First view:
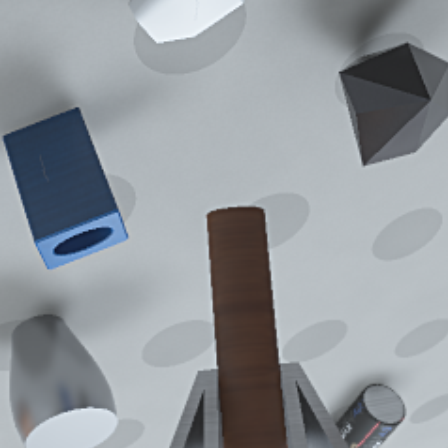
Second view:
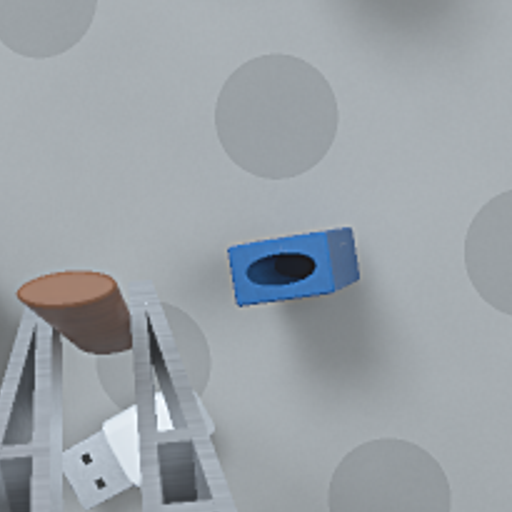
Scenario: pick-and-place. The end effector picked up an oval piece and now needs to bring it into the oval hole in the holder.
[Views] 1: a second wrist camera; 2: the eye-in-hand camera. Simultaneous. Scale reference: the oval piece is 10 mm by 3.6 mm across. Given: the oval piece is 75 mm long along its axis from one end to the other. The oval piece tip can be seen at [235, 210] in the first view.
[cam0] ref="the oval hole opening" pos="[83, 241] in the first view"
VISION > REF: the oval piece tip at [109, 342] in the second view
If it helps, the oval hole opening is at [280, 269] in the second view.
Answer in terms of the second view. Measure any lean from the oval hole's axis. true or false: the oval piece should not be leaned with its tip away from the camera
true
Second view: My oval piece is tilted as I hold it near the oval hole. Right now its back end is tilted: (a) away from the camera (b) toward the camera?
b
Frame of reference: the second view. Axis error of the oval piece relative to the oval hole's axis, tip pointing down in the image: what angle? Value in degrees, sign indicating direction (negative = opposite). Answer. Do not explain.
5
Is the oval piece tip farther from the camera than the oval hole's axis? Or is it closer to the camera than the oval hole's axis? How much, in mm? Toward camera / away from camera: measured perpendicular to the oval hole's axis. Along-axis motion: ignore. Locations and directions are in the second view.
27.2 mm farther
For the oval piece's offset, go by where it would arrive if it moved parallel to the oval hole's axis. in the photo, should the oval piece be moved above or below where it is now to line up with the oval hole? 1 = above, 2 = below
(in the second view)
1
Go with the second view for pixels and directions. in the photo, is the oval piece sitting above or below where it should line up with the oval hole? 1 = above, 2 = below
2
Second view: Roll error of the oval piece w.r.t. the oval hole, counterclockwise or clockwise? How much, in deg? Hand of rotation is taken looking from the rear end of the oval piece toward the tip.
2° clockwise
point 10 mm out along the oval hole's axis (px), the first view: [98, 284]
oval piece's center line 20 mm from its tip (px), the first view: [244, 319]
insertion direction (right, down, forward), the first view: [-0.38, -0.76, 0.53]
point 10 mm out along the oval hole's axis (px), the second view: [266, 274]
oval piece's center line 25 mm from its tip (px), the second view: [99, 329]
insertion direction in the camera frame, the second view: [0.34, -0.14, 0.93]
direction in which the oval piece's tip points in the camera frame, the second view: [0.07, 0.05, 1.00]
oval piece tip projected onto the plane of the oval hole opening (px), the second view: [131, 335]
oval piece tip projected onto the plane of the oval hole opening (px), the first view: [213, 166]
